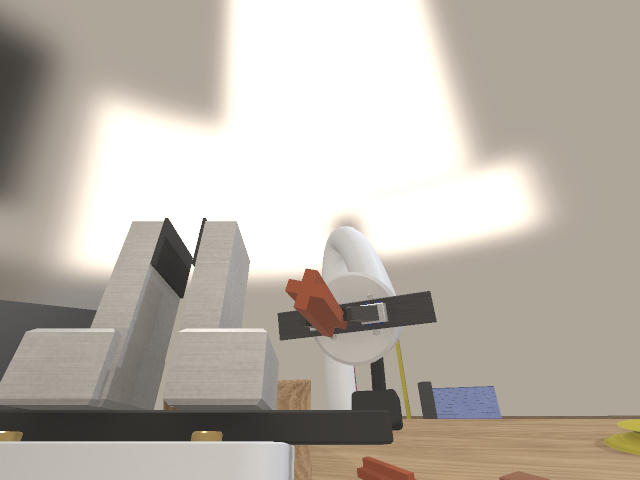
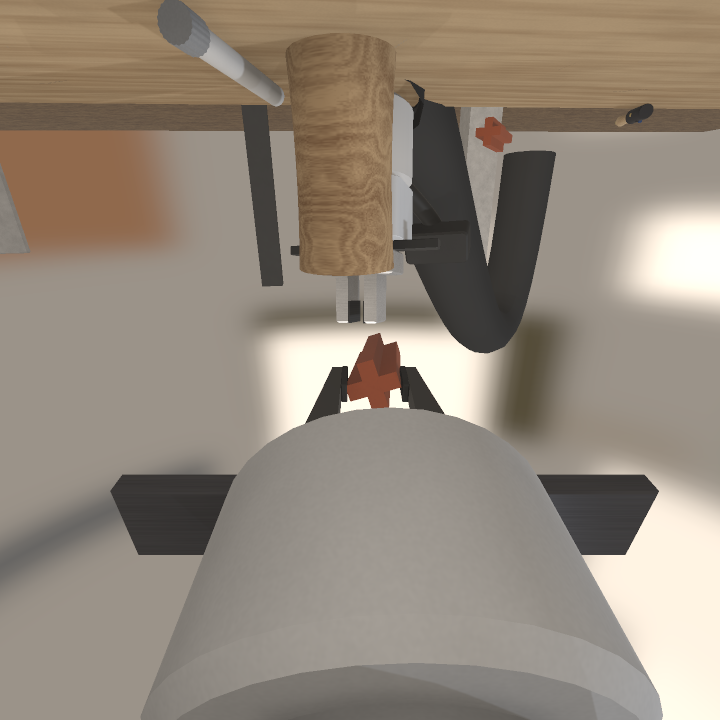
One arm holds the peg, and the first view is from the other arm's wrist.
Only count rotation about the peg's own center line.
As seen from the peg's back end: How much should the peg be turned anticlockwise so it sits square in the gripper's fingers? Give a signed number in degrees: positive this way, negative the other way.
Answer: -18
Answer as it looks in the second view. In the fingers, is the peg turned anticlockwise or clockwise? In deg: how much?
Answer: Anticlockwise, 18°
